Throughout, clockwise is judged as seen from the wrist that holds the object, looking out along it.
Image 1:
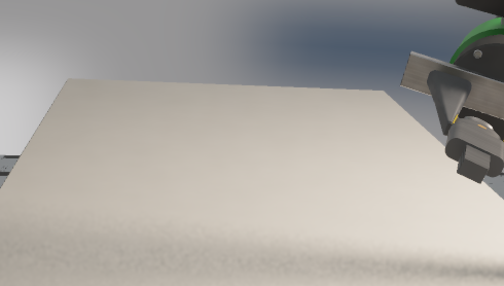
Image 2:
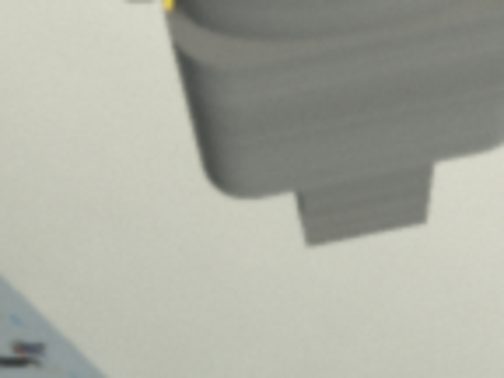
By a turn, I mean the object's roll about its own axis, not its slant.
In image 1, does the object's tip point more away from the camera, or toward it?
Toward

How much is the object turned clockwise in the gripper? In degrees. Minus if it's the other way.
-9
